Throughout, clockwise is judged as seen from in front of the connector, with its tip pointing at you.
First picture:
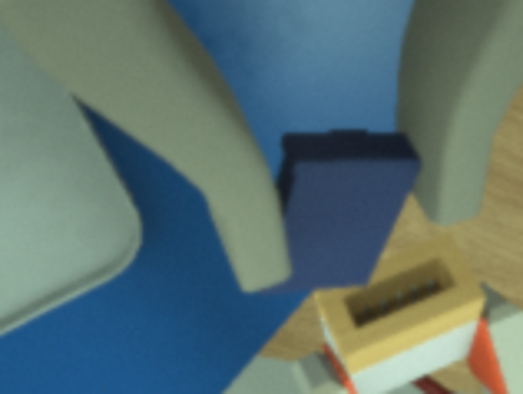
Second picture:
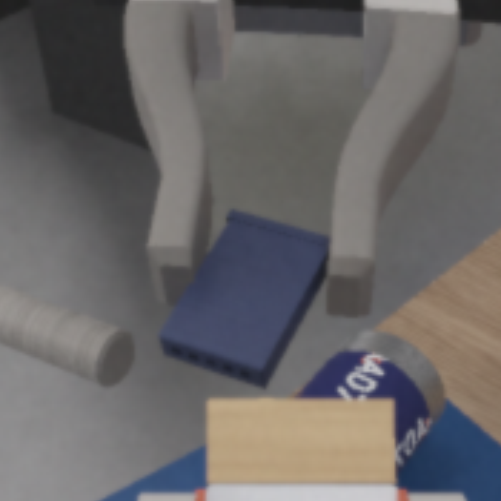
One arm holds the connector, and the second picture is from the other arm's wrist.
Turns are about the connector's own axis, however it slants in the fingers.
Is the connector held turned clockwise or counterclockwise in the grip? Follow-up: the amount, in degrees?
counterclockwise, 3°
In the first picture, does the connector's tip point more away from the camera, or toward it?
away
